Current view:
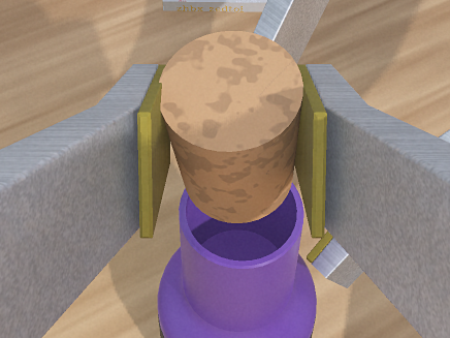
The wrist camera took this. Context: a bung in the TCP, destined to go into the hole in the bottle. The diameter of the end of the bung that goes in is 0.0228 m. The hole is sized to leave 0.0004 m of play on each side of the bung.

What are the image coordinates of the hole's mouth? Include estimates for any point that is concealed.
(241, 209)
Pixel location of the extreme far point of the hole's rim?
(243, 162)
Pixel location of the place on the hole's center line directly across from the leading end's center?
(243, 162)
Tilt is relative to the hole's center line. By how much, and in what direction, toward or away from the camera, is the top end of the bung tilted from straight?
6° toward the camera
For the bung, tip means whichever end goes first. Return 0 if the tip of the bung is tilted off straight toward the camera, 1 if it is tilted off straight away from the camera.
1
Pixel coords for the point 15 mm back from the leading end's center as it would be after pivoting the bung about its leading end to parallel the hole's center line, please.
(240, 123)
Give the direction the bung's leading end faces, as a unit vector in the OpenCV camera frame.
[0.05, 0.64, 0.76]
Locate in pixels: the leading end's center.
(238, 171)
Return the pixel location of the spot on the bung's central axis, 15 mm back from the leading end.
(234, 130)
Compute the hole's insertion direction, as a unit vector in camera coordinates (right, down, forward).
[-0.02, 0.72, 0.69]
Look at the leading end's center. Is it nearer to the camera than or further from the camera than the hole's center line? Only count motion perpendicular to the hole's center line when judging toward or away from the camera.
nearer
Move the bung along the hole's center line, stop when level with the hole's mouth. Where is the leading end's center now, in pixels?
(236, 217)
